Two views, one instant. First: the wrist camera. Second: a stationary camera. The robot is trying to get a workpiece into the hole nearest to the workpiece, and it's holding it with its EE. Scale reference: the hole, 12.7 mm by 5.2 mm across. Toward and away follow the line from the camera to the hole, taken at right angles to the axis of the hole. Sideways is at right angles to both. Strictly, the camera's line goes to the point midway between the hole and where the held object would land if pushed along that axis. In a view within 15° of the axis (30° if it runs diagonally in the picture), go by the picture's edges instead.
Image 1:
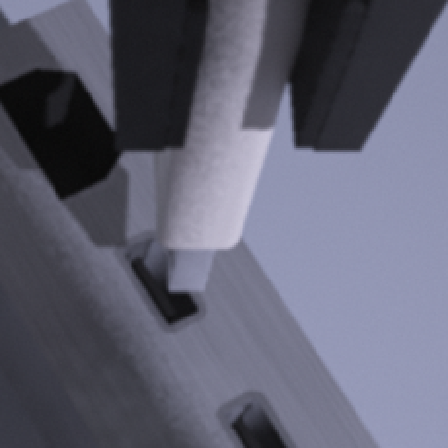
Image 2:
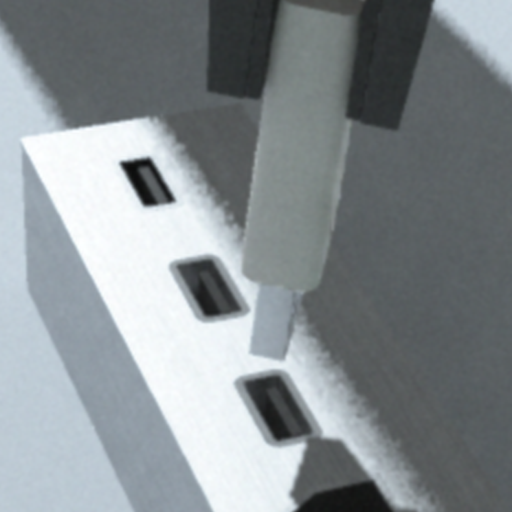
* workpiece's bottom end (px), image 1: [184, 249]
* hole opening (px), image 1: [160, 280]
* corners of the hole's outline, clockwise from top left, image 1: [120, 251], [152, 235], [200, 310], [168, 327]
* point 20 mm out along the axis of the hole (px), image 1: [192, 208]
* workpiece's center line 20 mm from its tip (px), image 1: [204, 156]
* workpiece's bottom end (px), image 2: [275, 328]
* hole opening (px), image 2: [277, 407]
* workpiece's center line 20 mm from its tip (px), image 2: [295, 200]
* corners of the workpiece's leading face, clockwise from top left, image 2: [266, 294], [301, 301], [284, 363], [247, 355]
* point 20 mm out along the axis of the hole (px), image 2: [281, 277]
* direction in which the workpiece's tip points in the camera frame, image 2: [-0.17, 0.77, 0.62]
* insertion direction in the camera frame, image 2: [-0.07, 0.82, 0.57]
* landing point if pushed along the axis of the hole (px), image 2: [272, 401]
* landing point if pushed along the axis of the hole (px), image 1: [166, 287]

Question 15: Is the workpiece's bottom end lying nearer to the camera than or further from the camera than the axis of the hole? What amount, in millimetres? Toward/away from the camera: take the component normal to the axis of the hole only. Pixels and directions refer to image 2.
1 mm further

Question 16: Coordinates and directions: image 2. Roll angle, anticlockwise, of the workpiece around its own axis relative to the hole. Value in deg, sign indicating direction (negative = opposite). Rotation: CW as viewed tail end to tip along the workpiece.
-30

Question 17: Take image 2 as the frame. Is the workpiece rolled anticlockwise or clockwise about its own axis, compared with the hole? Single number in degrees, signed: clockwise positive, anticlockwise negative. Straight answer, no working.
30

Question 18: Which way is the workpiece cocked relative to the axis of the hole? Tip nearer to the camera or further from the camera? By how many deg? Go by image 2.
4° further

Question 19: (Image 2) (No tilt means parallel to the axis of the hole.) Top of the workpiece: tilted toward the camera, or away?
Toward
